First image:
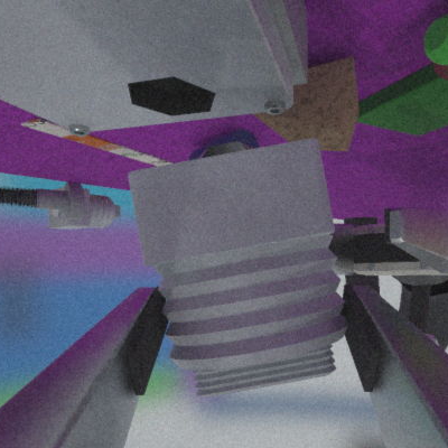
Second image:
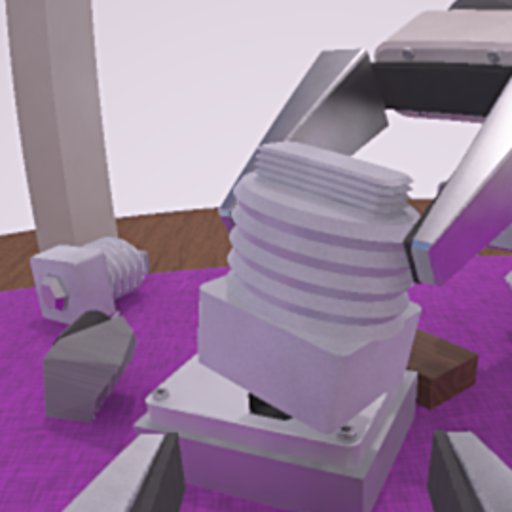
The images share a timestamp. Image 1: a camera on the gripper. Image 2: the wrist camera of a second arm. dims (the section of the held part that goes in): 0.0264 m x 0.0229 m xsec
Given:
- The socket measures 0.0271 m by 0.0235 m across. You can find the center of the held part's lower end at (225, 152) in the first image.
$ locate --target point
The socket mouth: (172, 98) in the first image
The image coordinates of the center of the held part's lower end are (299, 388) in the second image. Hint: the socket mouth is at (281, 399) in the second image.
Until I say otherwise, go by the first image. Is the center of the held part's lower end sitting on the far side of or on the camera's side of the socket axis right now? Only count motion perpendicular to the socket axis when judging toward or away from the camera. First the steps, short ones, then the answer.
The first image: tip at (225, 152), socket at (172, 98)
The second image: tip at (299, 388), socket at (281, 399)
Let g be the gap along the axis, d the offset away from the first image's camera, and s the offset to the right in the first image
s ≈ 15.7 mm
In the first image it looks 14.1 mm out along the axis: 0.92 g + 0.38 d - 0.03 s = 14.1
In the second image it looks 5.8 mm across the axis (right is positive): -0.78 d + 0.63 s = 5.8
Solving: g = 13.7 mm, d = 5.2 mm
Answer: Far side

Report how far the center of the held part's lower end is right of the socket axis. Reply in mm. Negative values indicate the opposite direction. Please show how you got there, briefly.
Tip at (225, 152), socket at (172, 98)
Gap along the axis ≈ 13.5 mm
Pushed straight in, it lands at (225, 109)
Its miss has a component of 52.7 px right
Scale that way ≈ 3.36 px/mm
Offset = 52.7 / 3.36 = 15.7 mm
Answer: 15.7

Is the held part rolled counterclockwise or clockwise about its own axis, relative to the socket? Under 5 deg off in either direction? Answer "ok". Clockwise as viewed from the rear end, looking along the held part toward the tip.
Clockwise

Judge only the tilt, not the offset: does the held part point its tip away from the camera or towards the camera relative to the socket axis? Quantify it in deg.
Away, 4 deg
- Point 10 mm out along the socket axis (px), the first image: (173, 133)
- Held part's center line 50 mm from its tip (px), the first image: (254, 309)
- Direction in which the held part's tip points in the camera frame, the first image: [-0.18, -0.98, 0.01]
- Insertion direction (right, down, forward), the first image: [-0.01, -1.00, -0.03]
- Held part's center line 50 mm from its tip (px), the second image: (321, 237)
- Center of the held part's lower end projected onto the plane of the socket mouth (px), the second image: (301, 423)

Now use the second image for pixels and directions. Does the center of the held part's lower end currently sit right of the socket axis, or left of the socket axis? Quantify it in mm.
Right, 6.0 mm

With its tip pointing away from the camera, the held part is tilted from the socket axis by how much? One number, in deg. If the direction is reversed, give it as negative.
4
